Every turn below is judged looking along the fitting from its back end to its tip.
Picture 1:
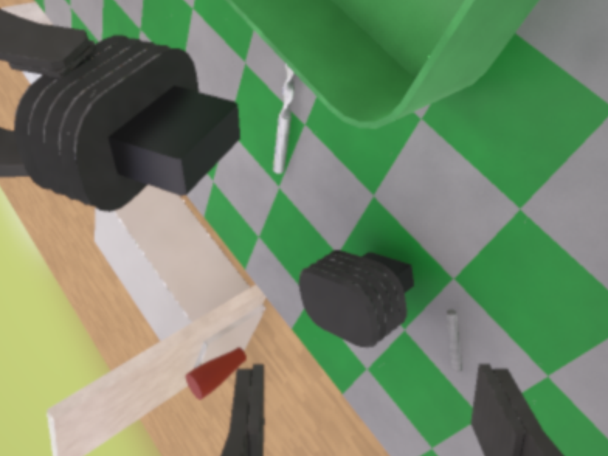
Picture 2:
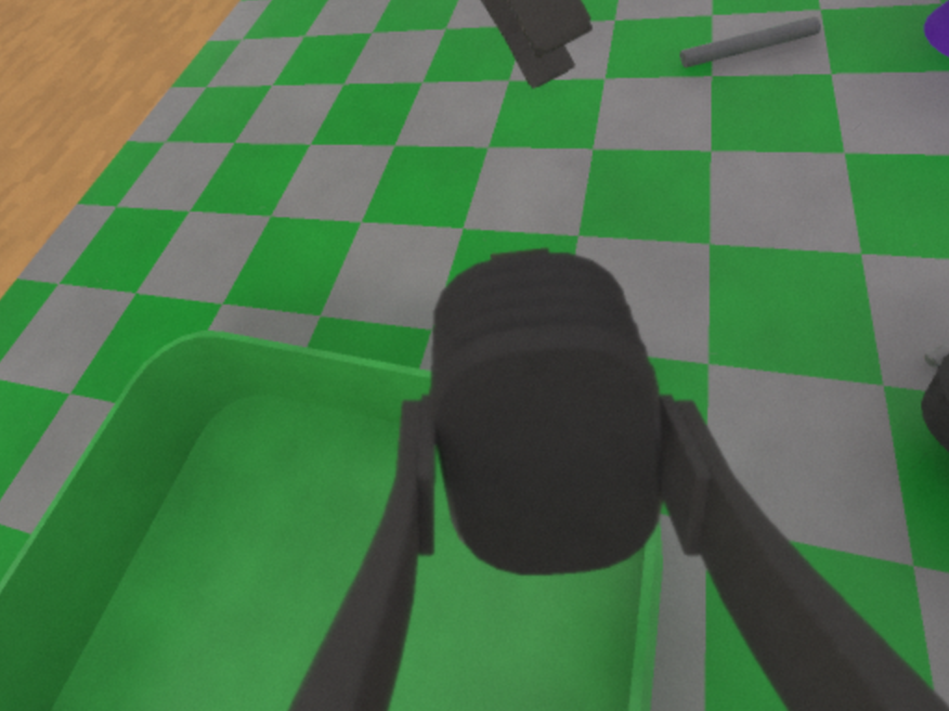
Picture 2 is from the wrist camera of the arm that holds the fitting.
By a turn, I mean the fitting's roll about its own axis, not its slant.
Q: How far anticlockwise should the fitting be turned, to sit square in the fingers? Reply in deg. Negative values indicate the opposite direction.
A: -8
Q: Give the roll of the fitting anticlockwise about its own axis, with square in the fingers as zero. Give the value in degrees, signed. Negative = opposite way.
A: 8
